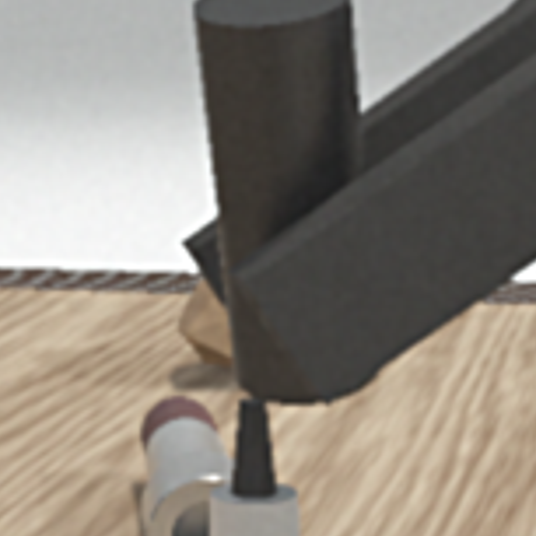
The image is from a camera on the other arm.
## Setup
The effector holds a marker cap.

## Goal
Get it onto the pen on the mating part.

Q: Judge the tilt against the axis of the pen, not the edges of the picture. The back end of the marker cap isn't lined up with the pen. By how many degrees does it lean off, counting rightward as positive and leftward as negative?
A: -5°

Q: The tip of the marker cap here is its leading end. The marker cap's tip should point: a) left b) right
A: a

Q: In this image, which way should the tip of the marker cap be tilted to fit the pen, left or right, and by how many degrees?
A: Left, 5 degrees

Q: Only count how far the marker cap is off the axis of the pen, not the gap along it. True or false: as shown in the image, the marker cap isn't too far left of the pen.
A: True

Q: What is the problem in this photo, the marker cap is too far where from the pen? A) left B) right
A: B

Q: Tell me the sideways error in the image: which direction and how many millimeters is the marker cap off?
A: Right, 6.2 mm

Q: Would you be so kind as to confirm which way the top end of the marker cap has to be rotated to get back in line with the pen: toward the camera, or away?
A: Away
